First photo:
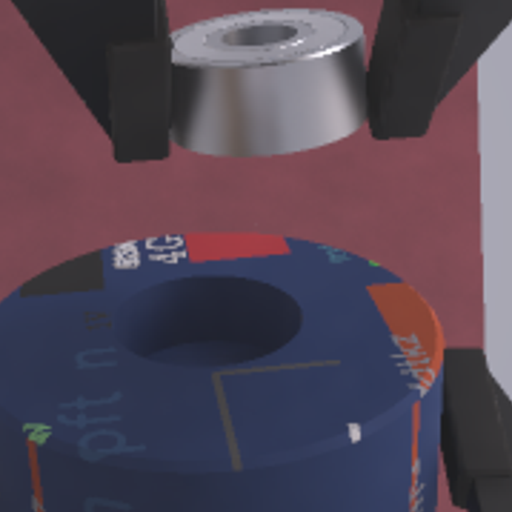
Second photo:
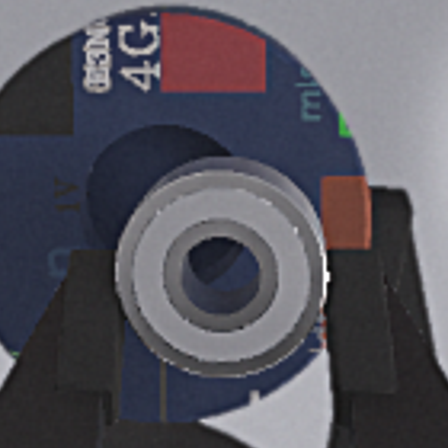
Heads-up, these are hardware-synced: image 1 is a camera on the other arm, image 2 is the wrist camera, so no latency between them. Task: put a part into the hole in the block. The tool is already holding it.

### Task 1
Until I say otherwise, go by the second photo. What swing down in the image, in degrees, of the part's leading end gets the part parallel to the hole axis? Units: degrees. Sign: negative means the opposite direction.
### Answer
0.2
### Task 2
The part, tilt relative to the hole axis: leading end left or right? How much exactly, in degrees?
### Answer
3.3 deg right
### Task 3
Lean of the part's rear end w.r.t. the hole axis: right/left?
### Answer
left
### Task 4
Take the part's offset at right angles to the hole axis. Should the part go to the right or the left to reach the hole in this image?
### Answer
The left
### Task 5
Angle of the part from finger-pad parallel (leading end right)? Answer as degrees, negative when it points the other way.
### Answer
3.3
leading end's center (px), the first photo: [266, 119]
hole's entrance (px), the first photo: [206, 317]
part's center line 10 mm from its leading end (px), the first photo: [259, 40]
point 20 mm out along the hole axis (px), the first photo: [199, 177]
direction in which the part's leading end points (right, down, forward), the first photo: [0.13, 0.91, 0.41]
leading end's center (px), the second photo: [225, 254]
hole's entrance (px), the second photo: [165, 210]
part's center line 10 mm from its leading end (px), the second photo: [220, 274]
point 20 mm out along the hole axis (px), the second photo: [158, 241]
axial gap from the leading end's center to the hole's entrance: 27 mm
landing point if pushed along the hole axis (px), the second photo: [224, 210]
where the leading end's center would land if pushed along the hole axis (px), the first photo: [271, 311]
